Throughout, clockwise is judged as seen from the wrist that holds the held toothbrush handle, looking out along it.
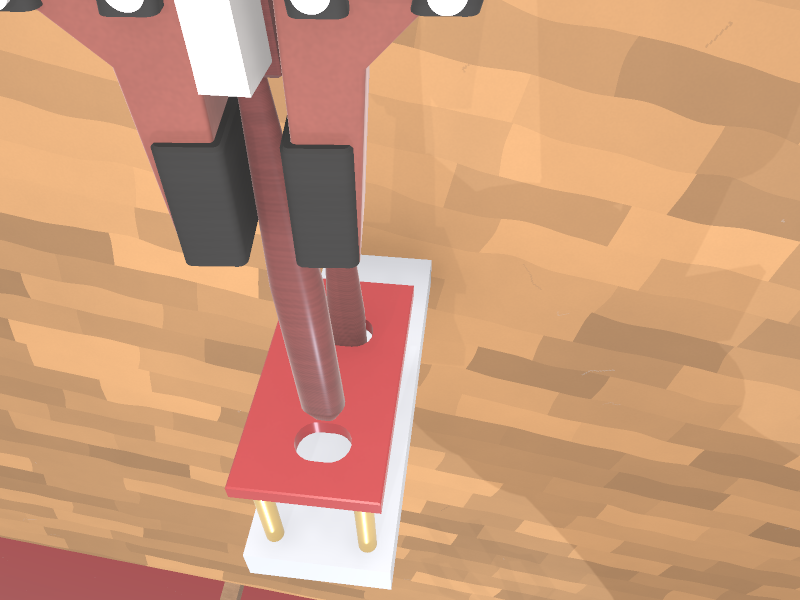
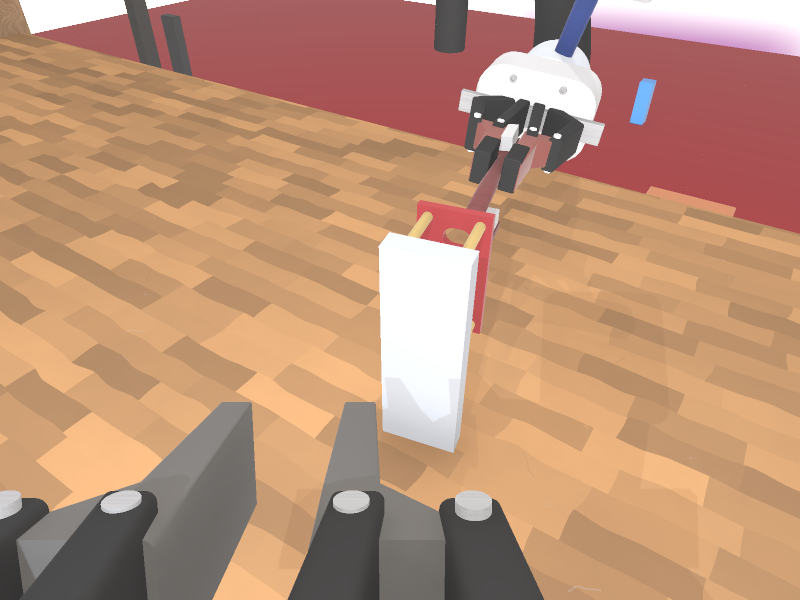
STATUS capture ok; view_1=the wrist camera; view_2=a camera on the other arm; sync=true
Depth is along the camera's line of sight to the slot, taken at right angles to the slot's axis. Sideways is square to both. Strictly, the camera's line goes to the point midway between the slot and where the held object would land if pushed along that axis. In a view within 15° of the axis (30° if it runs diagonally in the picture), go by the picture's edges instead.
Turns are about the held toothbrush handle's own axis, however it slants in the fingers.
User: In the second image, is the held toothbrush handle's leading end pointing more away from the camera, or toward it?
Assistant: toward
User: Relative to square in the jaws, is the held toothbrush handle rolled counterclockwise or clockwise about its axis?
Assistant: clockwise
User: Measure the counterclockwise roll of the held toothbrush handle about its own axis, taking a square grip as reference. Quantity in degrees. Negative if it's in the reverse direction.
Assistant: -9.2
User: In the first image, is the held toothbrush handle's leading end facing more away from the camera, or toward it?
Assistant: away
